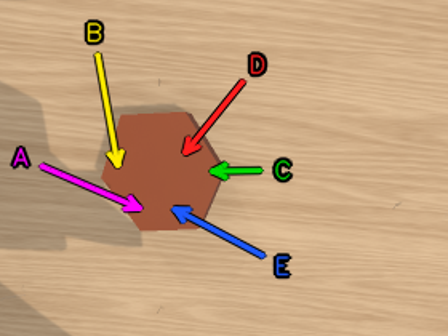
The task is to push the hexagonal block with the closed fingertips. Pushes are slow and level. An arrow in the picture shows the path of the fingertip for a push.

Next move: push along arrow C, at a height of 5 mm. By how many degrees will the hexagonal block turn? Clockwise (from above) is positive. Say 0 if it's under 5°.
0
